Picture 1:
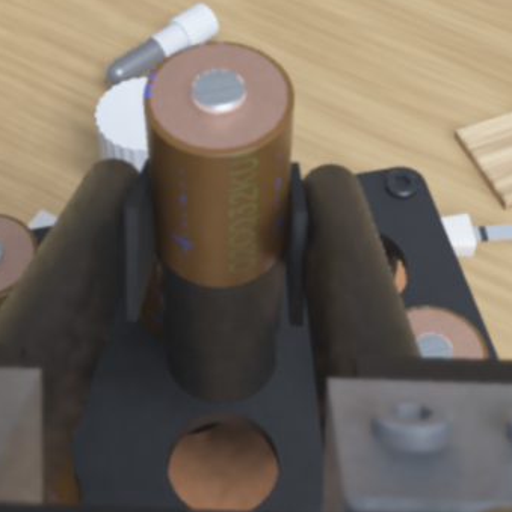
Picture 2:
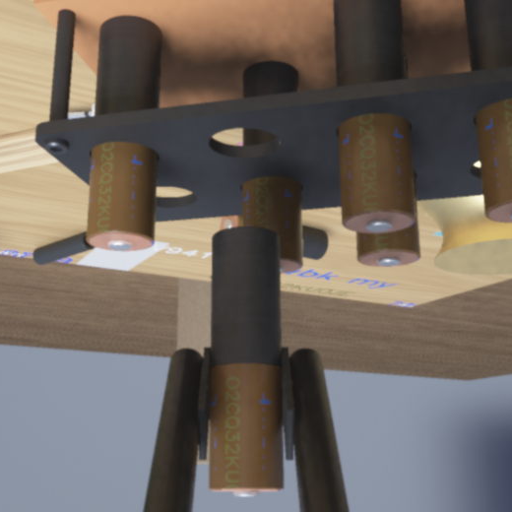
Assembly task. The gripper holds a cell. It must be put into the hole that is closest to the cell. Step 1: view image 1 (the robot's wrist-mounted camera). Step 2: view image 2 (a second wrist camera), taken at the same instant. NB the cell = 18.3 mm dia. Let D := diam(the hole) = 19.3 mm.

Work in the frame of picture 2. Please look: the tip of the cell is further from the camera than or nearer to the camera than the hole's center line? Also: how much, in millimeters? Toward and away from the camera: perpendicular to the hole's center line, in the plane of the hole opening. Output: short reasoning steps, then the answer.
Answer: Picture 2: tip at (245, 236), hole at (244, 143)
Picture 1: tip at (222, 353), hole at (223, 462)
Let g be the gap along the axis, d the offset away from picture 2's camera, and s the offset to the right in picture 2
s ≈ 0.4 mm
In picture 2 it looks 24.9 mm out along the axis: 0.91 g + 0.41 d = 24.9
In picture 1 it looks 17.3 mm out along the axis: 0.42 g + 0.91 d + 0.04 s = 17.3
Solving: g = 23.7 mm, d = 8.0 mm
Answer: 8.0 mm further

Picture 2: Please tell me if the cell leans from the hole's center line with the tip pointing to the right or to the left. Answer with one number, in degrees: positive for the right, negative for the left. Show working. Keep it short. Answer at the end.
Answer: Tip at (245, 236)
50 mm back along its center line: (246, 426)
If it were straight, that would be at (245, 427)
The difference has a component of 0.4 px to the right
At about 4.01 px/mm, that's 0.4 / 4.01 = 0.1 mm
Its back end leans asin(0.1 / 50) = 0° that way
Answer: 0

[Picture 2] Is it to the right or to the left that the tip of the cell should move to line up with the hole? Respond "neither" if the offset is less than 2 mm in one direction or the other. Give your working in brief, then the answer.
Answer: Tip at (245, 236), hole at (244, 143)
Gap along the axis ≈ 23.8 mm
Pushed straight in, it lands at (245, 155)
Its miss has a component of 1.4 px to the right
Scale that way ≈ 3.65 px/mm
Offset = 1.4 / 3.65 = 0.4 mm
Answer: neither

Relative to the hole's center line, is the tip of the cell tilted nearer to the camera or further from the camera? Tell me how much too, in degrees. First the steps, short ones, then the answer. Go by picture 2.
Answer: If it were straight, the cell would be seen about 73° from end-on
It's seen about 71° from end-on
Its back end leans 73 - 71 = 2° nearer to the camera, so its tip points further from the camera
Answer: 2° further

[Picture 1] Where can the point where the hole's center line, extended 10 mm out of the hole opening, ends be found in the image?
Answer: (222, 436)

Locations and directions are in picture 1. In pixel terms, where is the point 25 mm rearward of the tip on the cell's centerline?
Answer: (221, 271)

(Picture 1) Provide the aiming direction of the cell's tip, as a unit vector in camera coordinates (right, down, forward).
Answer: [0.01, 0.62, 0.78]

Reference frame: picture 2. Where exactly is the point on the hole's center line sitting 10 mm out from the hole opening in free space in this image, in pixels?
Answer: (244, 178)

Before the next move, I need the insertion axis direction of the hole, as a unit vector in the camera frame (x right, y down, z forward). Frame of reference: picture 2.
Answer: [0.00, -0.95, 0.30]

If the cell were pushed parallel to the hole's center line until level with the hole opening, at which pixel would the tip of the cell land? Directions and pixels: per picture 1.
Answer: (222, 420)
